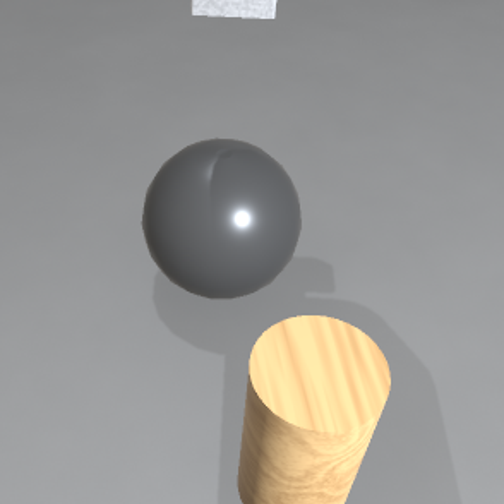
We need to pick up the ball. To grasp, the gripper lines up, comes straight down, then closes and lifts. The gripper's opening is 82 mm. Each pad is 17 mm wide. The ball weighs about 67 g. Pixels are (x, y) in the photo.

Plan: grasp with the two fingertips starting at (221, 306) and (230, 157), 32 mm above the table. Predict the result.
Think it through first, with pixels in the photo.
Way in: clear.
The fingers overlap it by 28 mm from their tips.
Width at the pads: 59 mm
Once gripped, the pads press on it about 10° from head-on.
Weight: about 67 g
Center of mass: (221, 220), 2 mm horizontally from the middle of where it's gripped
The pads can hold that.
Answer: It's held firmly, and lifts cleanly.
